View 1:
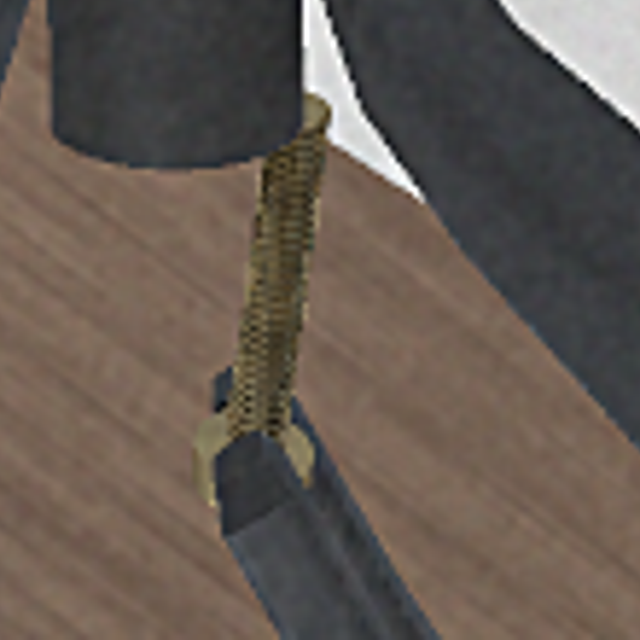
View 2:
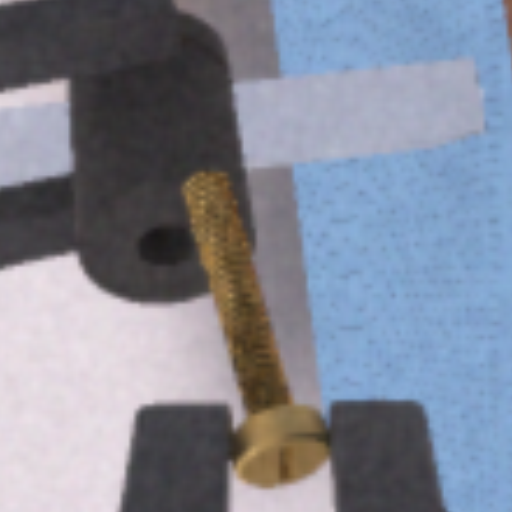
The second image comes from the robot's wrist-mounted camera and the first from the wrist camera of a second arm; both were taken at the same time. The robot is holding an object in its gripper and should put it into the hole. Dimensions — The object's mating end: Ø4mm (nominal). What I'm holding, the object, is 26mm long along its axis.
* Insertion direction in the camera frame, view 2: [-0.12, -0.62, 0.78]
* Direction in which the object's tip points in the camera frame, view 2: [-0.24, -0.70, 0.67]
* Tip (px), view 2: (205, 184)
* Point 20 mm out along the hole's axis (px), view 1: (180, 445)
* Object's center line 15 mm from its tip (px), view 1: (271, 325)
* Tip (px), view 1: (301, 104)
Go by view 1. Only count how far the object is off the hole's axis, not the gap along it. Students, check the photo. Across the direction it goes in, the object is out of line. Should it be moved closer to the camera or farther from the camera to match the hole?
Closer
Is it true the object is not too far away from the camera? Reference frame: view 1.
No
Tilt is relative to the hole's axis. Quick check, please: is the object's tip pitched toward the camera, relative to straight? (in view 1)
Yes
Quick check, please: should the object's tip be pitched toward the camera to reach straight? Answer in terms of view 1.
No
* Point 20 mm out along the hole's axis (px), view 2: (187, 439)
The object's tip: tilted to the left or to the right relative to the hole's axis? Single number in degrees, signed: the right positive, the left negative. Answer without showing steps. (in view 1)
+8
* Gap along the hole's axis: 0 mm
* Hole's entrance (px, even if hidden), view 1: (176, 119)
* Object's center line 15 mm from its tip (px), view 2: (249, 336)
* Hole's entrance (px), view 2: (167, 245)
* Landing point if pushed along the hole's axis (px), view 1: (301, 96)
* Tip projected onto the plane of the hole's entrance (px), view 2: (204, 179)
